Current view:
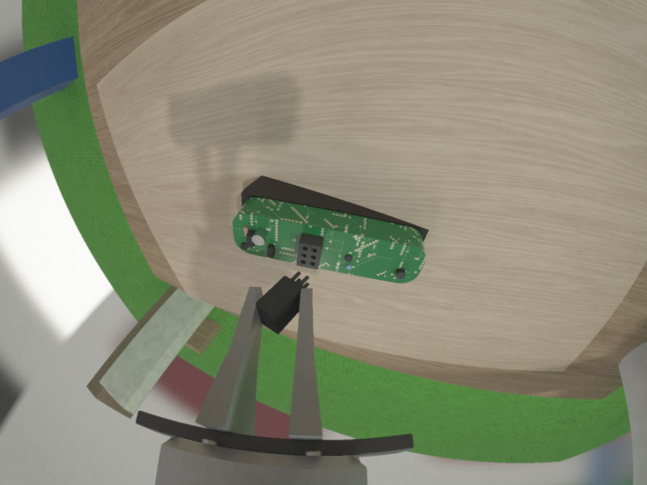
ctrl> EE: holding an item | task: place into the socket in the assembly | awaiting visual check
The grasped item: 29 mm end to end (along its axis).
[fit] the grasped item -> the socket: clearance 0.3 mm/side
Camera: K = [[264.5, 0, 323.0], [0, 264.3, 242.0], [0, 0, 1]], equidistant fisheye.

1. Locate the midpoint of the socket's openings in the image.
(308, 256)
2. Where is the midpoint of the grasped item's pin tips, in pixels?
(303, 281)
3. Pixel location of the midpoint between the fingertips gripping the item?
(282, 296)
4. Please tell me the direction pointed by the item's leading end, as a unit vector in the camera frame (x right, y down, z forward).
[0.54, -0.52, 0.66]
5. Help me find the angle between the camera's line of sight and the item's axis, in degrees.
58°
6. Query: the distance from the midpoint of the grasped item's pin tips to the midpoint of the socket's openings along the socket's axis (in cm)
1.4 cm
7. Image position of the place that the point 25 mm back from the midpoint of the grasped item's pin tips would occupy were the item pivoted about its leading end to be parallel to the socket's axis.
(293, 322)
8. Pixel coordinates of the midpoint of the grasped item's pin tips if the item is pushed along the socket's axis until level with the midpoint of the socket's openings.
(308, 262)
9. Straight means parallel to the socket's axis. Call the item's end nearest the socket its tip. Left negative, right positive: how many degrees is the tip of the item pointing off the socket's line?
24°
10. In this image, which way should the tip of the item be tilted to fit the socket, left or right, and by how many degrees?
Left, 24 degrees
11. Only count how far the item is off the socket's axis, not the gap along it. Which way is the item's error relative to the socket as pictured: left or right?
Right
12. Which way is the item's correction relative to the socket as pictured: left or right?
Left
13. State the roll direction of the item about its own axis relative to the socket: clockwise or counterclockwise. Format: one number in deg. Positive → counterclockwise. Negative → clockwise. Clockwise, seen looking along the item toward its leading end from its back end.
7
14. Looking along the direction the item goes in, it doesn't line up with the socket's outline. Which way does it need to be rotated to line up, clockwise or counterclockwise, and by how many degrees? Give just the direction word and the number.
clockwise 7
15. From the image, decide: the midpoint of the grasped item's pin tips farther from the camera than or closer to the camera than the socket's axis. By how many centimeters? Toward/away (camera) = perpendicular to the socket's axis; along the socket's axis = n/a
Farther, 0.5 cm
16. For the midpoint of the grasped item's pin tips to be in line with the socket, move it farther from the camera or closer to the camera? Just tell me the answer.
Closer
